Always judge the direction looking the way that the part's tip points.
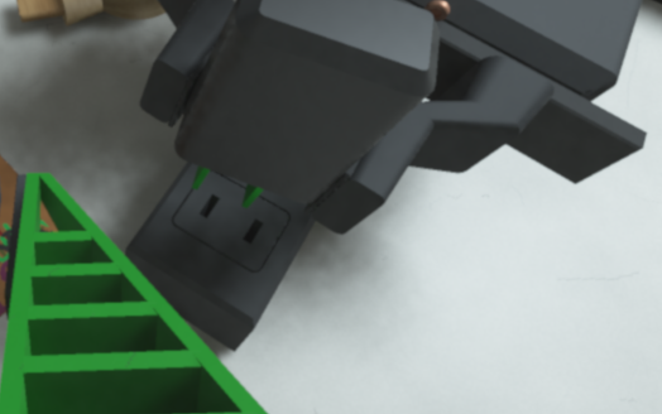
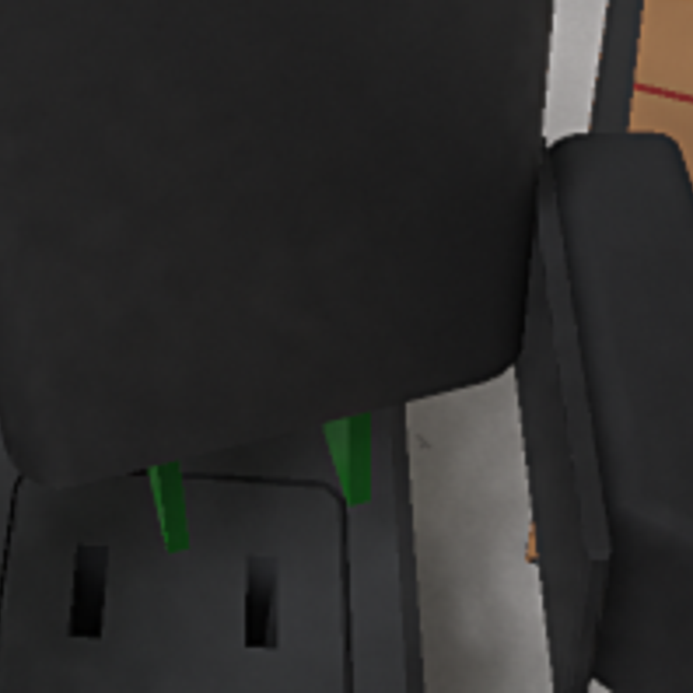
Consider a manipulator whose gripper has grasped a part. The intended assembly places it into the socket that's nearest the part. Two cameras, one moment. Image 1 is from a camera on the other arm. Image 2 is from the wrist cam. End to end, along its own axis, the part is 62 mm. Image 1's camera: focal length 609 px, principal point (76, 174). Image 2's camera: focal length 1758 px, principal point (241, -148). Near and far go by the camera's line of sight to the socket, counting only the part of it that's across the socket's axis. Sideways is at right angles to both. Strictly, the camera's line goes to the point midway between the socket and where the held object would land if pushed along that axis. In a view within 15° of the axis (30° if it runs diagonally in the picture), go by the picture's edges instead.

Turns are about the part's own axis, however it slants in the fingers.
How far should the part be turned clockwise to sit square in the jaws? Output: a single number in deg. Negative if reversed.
15
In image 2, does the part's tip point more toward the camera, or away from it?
Away
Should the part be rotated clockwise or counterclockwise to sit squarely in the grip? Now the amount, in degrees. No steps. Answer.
15° clockwise
